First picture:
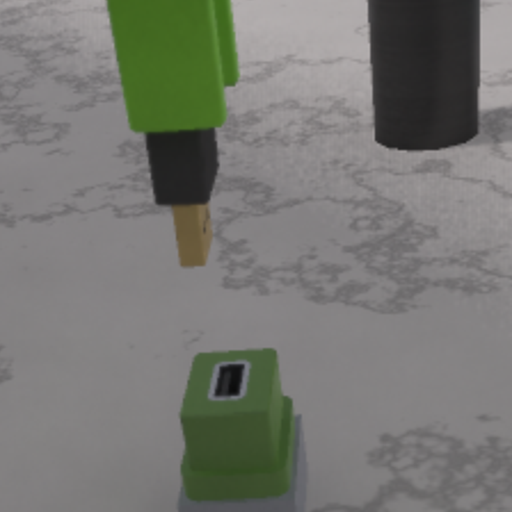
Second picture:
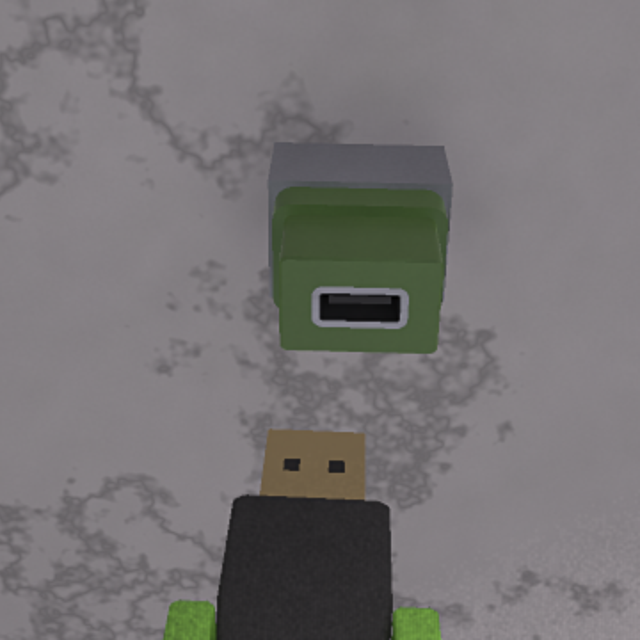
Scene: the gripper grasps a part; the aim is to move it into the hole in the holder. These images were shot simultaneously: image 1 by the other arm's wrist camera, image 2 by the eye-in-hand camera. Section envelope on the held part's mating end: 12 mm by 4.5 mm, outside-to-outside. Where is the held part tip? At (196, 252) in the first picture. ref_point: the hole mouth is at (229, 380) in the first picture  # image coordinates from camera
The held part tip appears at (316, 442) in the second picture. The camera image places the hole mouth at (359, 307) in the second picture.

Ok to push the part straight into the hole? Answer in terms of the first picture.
No. Swing the part's rear end 2° left, pivoting on its tip. Shift the part 2.1 mm right and 5.6 mm away from the camera. Then push it straight in.
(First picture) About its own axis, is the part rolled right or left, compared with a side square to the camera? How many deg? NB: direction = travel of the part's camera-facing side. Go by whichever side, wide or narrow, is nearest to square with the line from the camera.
left, 10°
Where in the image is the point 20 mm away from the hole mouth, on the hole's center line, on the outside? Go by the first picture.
(214, 288)
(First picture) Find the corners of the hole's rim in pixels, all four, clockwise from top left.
(220, 365), (245, 363), (239, 396), (213, 397)
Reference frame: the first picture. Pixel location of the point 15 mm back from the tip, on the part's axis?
(186, 169)
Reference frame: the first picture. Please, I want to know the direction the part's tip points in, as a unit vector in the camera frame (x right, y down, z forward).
[0.06, 0.77, 0.63]
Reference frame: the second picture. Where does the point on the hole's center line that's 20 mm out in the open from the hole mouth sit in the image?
(362, 395)
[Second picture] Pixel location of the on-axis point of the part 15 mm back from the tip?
(309, 547)
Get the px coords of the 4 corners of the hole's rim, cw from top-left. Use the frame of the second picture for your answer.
(319, 292), (401, 294), (399, 322), (318, 320)
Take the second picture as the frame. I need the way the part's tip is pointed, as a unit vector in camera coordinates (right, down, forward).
[0.05, -0.43, 0.90]
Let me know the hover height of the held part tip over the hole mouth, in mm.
30.0 mm
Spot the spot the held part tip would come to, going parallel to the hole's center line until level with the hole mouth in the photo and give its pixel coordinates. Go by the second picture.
(322, 301)
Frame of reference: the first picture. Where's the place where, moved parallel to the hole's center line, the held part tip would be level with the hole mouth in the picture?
(221, 396)
